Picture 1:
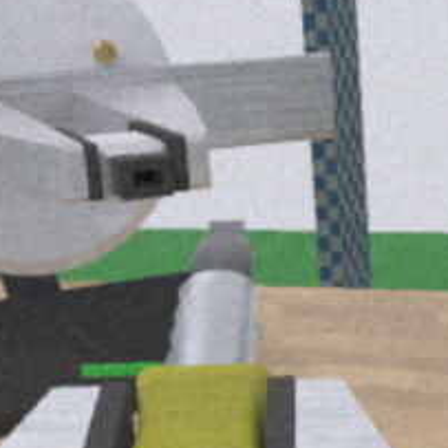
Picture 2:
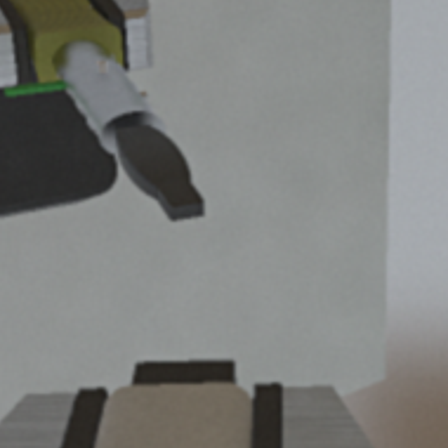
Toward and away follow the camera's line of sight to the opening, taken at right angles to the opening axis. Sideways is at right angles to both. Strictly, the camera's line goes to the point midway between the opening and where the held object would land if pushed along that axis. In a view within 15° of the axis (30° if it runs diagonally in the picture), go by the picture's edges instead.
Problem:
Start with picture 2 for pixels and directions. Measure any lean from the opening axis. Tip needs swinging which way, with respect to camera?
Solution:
Toward the camera.

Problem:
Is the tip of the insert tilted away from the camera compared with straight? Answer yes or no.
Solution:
yes

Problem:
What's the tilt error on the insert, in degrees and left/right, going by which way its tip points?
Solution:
21° right

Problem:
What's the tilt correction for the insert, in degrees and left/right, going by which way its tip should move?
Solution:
21° left

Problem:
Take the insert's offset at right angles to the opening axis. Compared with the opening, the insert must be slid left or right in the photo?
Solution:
Right

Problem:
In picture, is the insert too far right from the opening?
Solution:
No

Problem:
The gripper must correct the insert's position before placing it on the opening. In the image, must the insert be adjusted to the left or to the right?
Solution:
To the right
